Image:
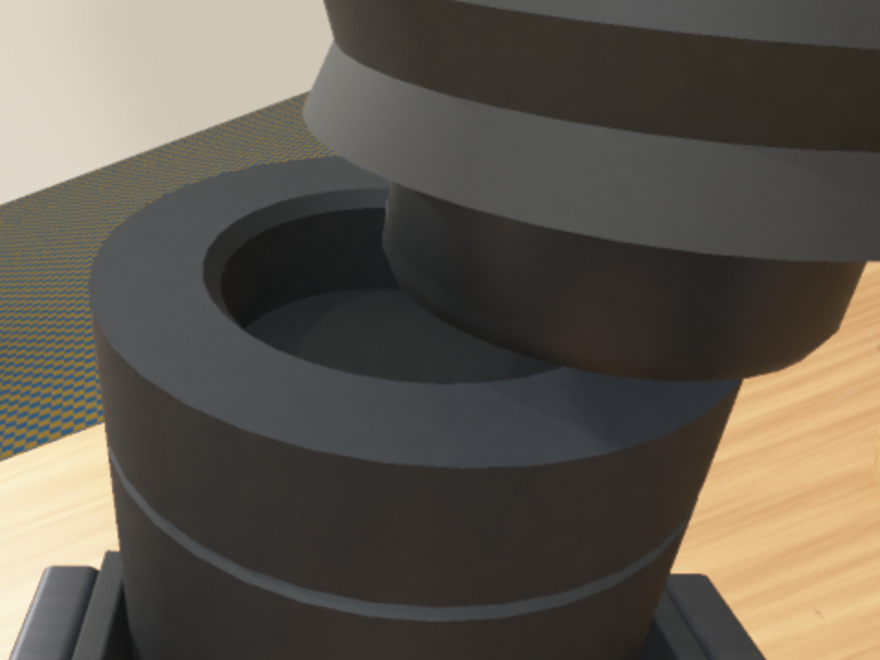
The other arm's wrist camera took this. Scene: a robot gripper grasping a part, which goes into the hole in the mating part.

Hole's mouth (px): (412, 267)
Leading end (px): (596, 280)
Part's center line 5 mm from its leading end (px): (627, 157)
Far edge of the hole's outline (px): (437, 196)
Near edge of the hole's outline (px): (378, 366)
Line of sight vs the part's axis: 69°
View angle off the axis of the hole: 64°
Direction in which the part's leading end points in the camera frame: [-0.06, 0.84, 0.53]
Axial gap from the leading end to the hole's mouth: 2.4 mm
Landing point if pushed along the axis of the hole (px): (583, 331)
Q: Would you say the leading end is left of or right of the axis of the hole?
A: Right
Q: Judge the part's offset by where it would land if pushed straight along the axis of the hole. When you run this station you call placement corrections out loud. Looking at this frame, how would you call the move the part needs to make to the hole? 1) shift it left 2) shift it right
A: 1
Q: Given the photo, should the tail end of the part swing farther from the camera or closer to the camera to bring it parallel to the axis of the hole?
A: Closer
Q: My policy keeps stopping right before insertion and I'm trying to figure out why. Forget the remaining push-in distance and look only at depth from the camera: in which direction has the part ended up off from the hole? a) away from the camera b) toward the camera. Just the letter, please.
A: b
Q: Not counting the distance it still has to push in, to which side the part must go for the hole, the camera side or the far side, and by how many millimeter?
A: To the far side, 3.8 mm.
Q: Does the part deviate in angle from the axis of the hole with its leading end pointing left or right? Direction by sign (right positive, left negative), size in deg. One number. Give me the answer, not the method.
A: -1
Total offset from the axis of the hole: 8.7 mm
